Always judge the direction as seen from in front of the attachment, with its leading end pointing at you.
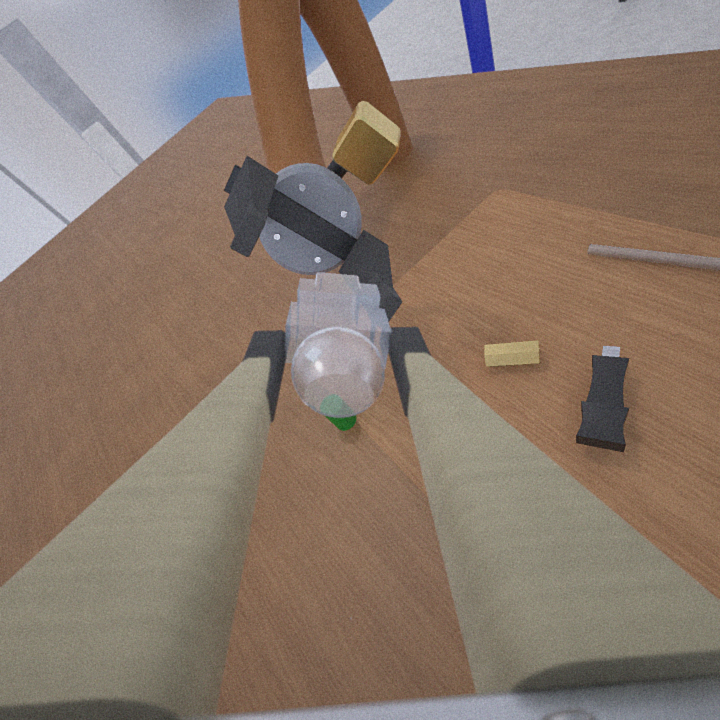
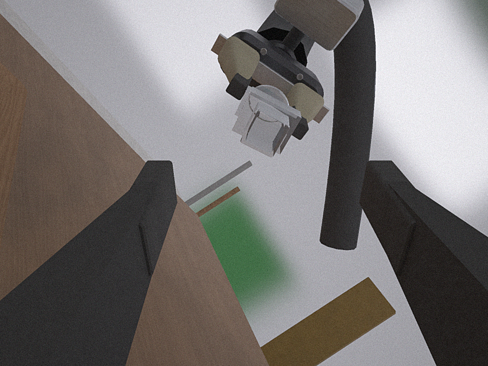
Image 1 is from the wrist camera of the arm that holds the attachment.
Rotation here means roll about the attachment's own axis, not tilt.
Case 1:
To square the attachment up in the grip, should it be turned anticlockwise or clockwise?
Clockwise
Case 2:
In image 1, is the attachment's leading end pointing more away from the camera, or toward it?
Away
